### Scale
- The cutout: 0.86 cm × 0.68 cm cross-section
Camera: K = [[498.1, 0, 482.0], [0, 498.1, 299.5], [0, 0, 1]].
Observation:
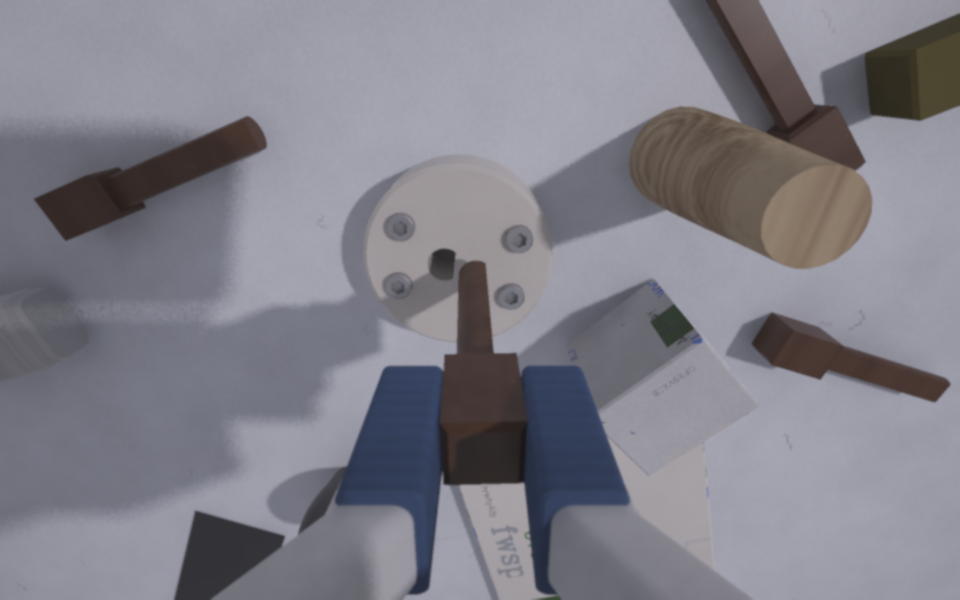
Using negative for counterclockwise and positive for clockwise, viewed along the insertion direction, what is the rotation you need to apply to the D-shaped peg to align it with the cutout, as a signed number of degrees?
+6°
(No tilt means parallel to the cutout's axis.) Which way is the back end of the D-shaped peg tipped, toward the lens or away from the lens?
Away from the lens
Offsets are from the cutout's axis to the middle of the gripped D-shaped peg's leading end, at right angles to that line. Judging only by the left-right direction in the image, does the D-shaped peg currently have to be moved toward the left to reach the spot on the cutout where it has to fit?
Yes
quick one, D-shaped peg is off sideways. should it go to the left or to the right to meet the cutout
to the left
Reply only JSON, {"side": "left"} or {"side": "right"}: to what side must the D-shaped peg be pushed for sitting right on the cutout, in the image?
{"side": "left"}
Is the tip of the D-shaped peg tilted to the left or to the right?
The tip is tilted to the left.
